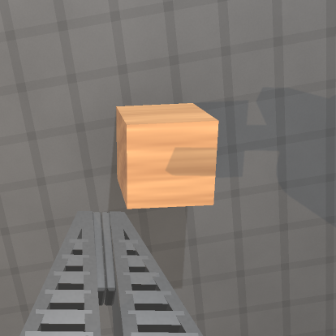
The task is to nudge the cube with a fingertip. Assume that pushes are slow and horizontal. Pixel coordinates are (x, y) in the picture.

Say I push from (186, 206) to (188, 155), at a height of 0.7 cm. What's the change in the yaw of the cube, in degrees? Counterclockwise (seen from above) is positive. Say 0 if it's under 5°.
21
